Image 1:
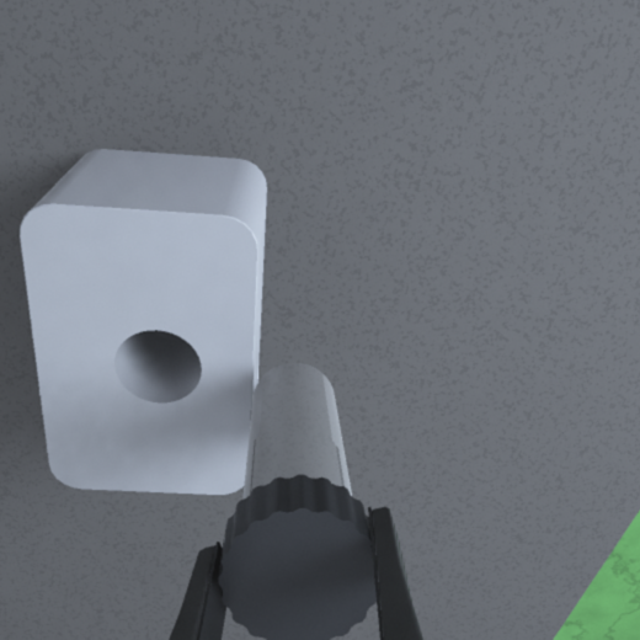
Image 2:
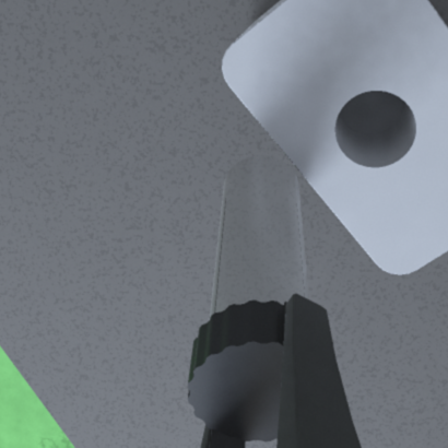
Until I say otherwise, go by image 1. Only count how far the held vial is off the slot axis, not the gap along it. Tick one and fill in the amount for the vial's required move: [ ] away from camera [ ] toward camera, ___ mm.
Toward camera, 3 mm
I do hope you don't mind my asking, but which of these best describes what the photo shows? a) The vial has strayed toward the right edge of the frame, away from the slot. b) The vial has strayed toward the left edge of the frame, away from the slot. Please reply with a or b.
a
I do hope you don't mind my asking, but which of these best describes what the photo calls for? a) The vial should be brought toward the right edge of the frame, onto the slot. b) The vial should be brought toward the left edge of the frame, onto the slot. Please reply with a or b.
b
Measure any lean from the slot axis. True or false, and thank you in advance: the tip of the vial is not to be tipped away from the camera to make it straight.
True
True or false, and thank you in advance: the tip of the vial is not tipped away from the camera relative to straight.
False
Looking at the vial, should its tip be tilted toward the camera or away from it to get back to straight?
toward
